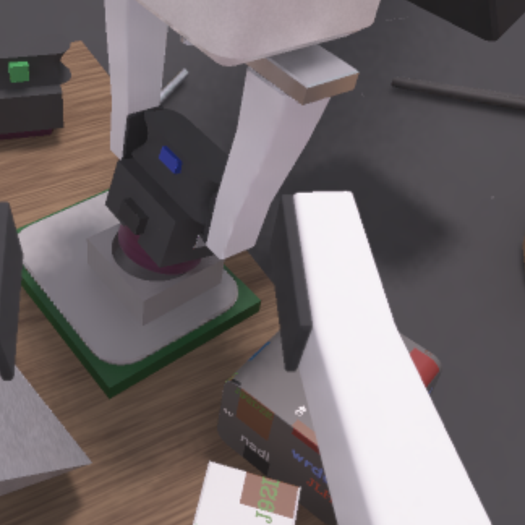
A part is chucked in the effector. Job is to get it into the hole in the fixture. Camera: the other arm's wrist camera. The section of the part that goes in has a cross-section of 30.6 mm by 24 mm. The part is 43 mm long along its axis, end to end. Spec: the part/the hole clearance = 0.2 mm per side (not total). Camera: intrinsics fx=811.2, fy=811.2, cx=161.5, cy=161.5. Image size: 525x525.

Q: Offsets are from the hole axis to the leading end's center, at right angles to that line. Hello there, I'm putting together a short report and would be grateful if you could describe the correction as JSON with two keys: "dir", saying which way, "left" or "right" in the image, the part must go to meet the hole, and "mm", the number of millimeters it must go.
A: {"dir": "left", "mm": 1.4}

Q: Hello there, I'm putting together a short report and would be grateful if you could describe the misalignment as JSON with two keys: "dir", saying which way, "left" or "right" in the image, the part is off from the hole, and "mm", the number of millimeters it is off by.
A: {"dir": "right", "mm": 1.4}

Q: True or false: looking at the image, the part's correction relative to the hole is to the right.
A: False

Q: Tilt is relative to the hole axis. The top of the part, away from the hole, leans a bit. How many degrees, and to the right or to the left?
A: 12° to the right

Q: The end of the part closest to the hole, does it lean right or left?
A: It leans left.

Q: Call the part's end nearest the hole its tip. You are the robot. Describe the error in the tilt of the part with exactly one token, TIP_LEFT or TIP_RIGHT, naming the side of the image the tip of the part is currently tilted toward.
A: TIP_LEFT

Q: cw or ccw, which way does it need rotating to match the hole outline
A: ccw

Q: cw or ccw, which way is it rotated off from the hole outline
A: cw

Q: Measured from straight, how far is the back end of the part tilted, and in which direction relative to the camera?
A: 10°, away from the camera

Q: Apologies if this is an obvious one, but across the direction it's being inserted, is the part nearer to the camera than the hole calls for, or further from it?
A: nearer
